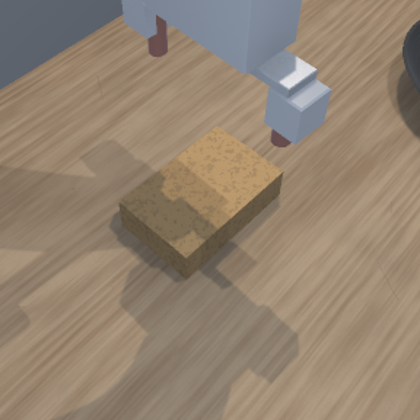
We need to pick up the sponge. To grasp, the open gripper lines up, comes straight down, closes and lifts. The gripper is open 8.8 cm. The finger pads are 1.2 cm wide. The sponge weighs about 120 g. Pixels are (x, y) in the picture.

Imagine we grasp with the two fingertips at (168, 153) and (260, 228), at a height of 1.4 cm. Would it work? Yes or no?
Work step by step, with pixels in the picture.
Way in: clear.
The fingers overlap it by 1.2 cm from their tips.
Width at the pads: 6.0 cm
Once gripped, the pads press on it head-on.
Weight: about 120 g
Center of mass: (202, 198), 0.9 cm horizontally from the middle of where it's gripped
The pads can hold that.
Answer: Yes
